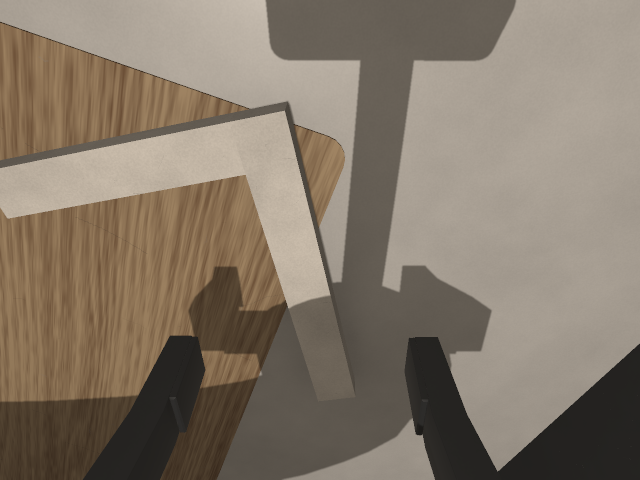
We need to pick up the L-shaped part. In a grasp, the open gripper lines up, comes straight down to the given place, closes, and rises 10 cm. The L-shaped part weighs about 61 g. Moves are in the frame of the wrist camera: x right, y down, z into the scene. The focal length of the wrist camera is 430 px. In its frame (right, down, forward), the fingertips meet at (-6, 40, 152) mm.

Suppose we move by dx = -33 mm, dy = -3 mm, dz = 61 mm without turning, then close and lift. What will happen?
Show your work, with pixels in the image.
Open fingertips: (168, 314) and (313, 315)
Their height above the table: 7 mm
Way in: a finger hits the L-shaped part at (313, 309).
Answer: A finger hits the L-shaped part on the way in.

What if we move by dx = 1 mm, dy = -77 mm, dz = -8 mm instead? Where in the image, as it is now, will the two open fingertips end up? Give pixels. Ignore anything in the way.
(199, 129) and (414, 127)

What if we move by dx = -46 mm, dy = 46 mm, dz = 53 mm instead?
(136, 419) and (287, 421)

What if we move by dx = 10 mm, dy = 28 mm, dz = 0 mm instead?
(229, 432) and (434, 434)

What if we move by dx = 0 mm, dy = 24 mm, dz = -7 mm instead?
(196, 429) and (410, 431)

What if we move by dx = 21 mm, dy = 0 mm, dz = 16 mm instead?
(268, 342) and (453, 343)

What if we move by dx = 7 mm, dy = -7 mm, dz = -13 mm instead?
(213, 342) and (436, 343)

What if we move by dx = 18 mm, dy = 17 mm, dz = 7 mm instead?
(255, 394) and (451, 396)
